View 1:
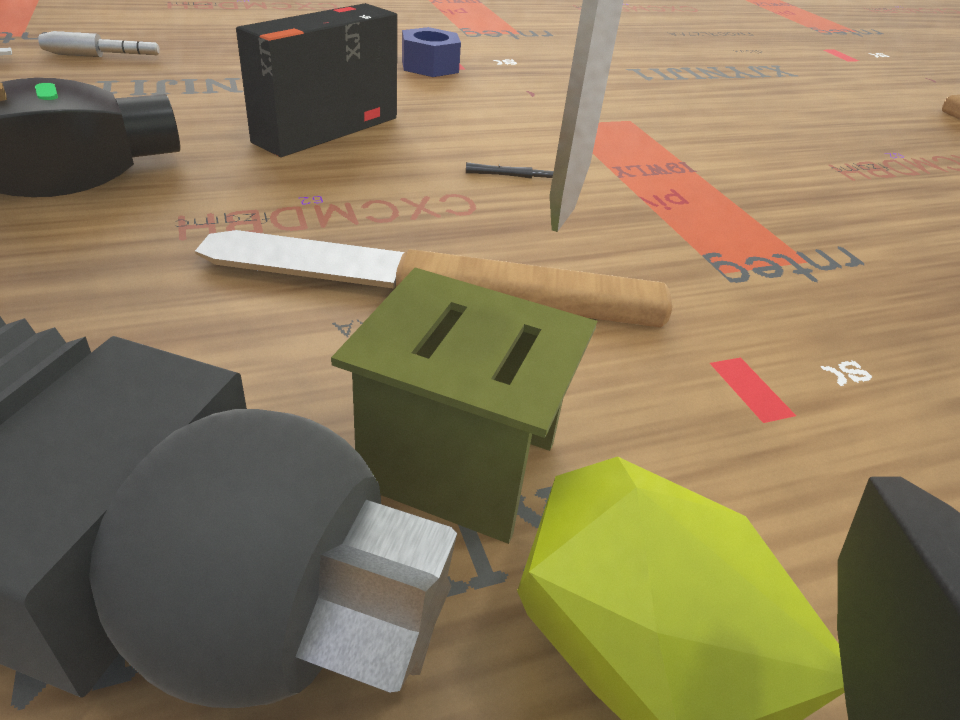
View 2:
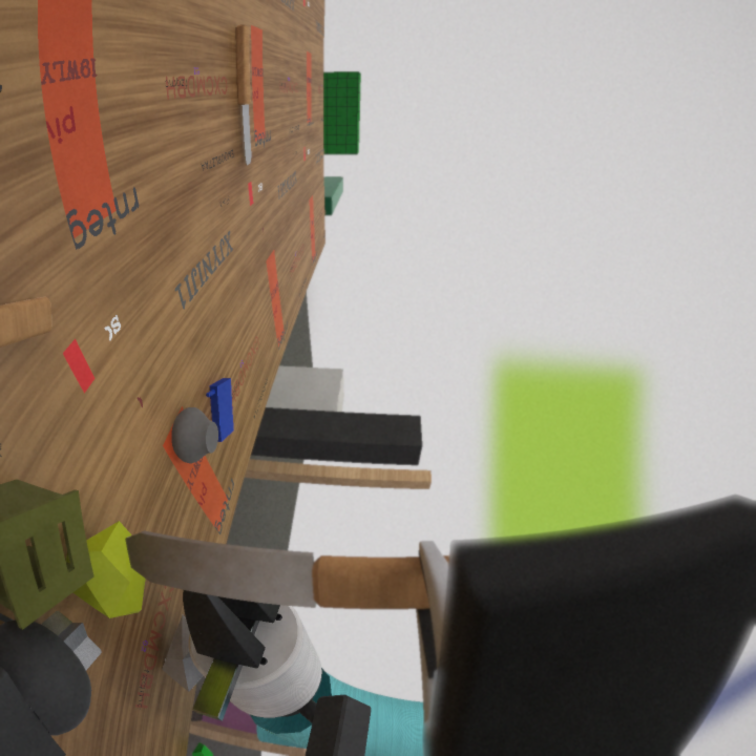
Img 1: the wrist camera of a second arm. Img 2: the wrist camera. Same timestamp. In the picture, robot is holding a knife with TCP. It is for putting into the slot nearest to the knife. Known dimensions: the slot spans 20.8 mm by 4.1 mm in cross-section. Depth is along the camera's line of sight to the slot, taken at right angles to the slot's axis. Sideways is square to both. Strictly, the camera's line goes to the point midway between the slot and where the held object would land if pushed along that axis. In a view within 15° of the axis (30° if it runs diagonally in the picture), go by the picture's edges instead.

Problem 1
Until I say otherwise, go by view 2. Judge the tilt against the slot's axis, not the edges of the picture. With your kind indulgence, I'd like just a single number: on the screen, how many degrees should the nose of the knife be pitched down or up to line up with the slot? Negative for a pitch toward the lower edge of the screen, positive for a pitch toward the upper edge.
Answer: +2°

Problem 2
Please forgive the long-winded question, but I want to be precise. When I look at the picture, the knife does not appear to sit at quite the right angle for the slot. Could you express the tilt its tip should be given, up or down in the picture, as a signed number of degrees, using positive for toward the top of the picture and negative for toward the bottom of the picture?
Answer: +2°

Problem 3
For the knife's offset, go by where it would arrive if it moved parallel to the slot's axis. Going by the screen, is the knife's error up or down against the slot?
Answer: The error is up on the screen.
